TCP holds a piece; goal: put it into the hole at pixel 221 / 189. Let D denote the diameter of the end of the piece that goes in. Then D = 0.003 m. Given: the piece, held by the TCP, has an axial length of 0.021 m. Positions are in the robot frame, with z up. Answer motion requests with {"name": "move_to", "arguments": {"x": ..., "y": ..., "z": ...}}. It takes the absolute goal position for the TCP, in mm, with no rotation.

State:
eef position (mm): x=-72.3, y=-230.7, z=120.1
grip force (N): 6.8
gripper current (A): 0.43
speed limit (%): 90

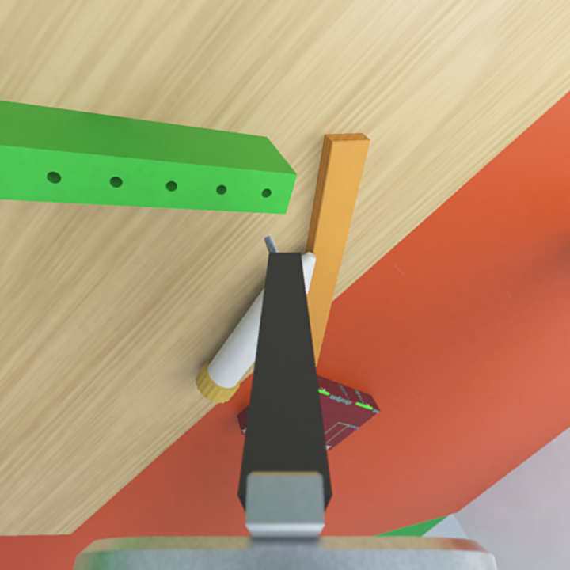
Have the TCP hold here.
{"name": "move_to", "arguments": {"x": -72.3, "y": -230.7, "z": 120.1}}

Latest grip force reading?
6.8 N

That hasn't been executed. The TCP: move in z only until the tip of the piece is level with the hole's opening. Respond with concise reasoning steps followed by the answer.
Now at x=-72.3, y=-230.7, z=120.1
Move by x=0.0, y=0.0, z=-42.6
x: -72.3 + 0.0 = -72.3
y: -230.7 + 0.0 = -230.7
z: 120.1 - 42.6 = 77.5
Answer: {"name": "move_to", "arguments": {"x": -72.3, "y": -230.7, "z": 77.5}}
